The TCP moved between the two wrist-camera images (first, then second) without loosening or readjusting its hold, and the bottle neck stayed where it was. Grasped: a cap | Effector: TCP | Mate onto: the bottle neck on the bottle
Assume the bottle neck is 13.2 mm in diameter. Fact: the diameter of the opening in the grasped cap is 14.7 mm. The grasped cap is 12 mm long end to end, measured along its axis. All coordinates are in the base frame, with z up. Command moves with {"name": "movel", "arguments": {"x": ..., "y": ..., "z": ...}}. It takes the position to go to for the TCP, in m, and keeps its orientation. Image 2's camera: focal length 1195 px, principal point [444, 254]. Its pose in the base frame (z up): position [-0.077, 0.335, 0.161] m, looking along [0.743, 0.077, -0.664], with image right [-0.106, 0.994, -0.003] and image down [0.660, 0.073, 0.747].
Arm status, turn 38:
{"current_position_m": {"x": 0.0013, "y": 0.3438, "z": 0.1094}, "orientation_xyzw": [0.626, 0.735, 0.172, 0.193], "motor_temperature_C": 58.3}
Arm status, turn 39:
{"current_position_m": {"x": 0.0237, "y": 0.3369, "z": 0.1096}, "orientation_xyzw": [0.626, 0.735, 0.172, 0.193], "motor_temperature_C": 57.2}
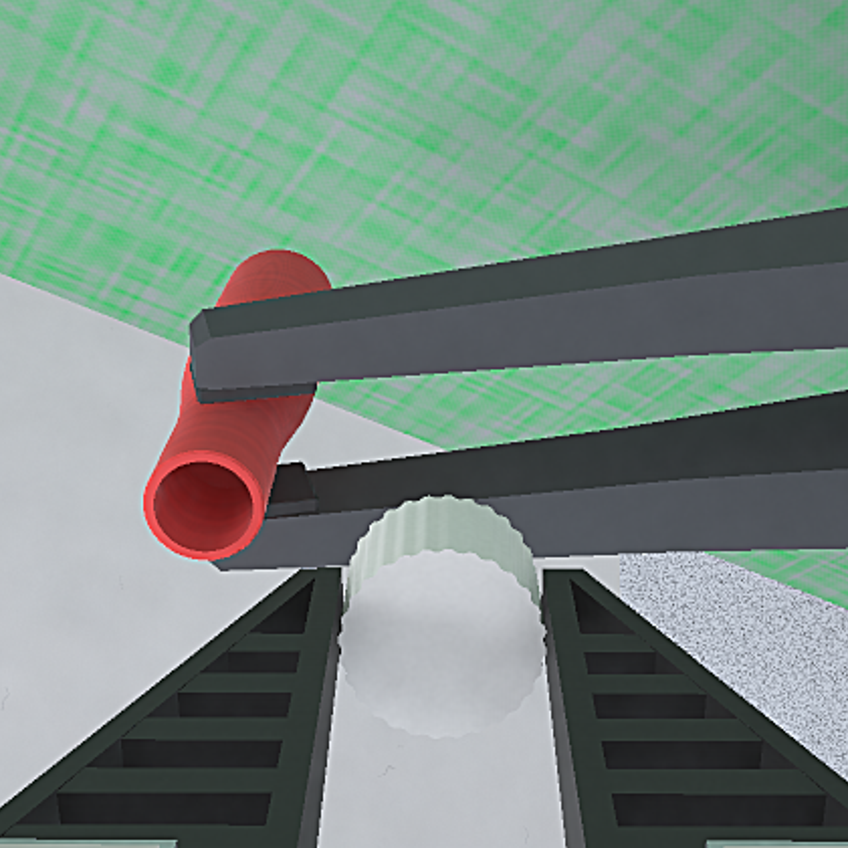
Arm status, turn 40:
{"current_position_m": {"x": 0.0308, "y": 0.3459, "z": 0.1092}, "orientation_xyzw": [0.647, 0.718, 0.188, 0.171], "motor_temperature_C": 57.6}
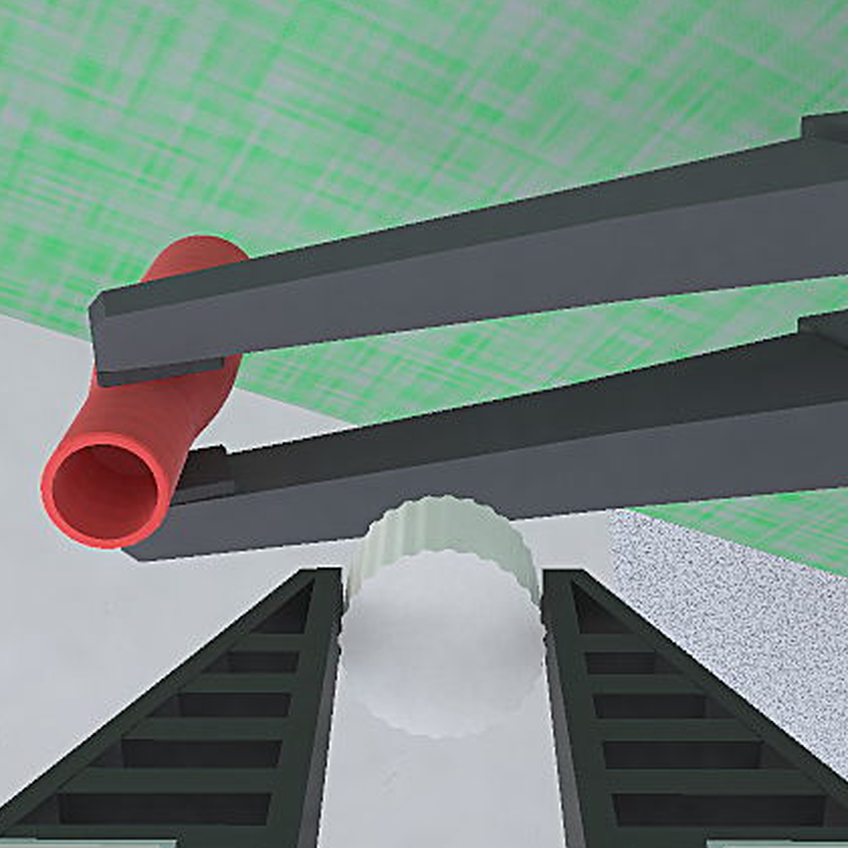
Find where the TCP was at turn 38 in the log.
{"x": 0.0013, "y": 0.3438, "z": 0.1094}

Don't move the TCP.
{"name": "movel", "arguments": {"x": 0.0308, "y": 0.3459, "z": 0.1092}}
